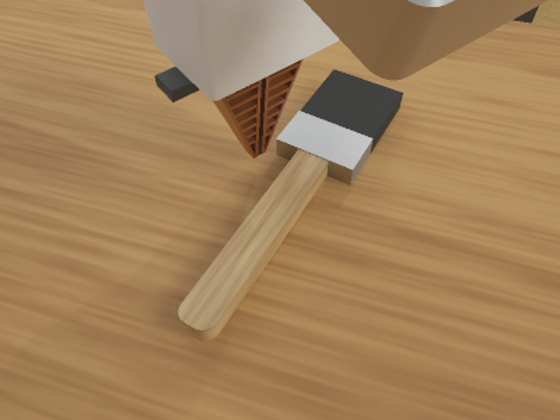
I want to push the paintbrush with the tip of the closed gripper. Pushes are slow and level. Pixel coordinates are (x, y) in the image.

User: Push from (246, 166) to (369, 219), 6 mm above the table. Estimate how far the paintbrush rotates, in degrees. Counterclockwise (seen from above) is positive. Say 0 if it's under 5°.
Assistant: 38
